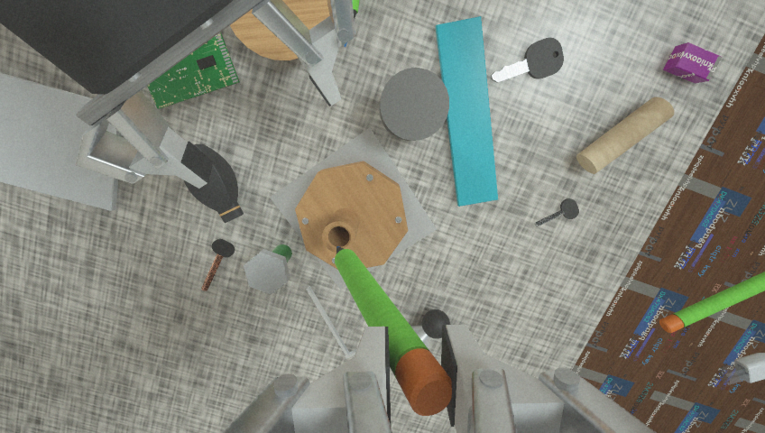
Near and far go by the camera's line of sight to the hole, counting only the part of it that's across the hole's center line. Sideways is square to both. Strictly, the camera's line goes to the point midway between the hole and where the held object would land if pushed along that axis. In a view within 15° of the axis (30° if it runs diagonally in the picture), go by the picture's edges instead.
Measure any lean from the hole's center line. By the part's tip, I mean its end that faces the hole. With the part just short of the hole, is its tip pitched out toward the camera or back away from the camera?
Back away from the camera
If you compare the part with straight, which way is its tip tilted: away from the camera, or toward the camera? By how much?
Away from the camera, 9 degrees
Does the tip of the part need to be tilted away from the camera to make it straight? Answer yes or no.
no
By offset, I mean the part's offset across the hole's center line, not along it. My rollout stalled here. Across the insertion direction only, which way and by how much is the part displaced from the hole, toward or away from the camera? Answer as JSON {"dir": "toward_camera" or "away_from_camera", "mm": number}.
{"dir": "away_from_camera", "mm": 3}
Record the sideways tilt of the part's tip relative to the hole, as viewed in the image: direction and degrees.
Left, 16°
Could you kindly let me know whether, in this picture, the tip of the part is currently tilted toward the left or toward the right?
The tip is tilted toward the left.
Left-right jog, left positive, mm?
1 mm
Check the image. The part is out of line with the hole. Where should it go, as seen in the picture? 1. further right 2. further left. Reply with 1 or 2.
2
